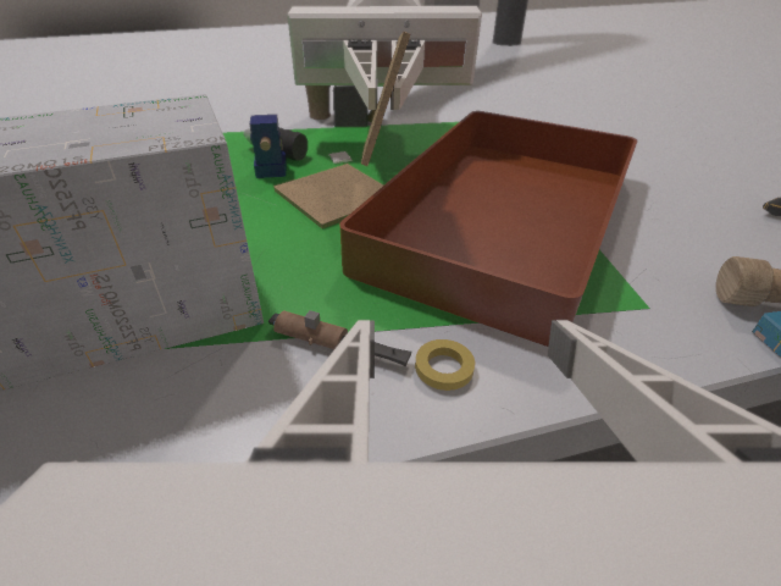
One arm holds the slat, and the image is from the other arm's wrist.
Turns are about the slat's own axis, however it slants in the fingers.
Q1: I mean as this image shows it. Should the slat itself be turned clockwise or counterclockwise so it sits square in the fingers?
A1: Counterclockwise
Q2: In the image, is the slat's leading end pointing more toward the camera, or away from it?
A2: Toward
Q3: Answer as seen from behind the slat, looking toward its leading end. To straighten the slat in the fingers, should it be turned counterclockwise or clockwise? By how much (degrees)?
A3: 19 degrees clockwise
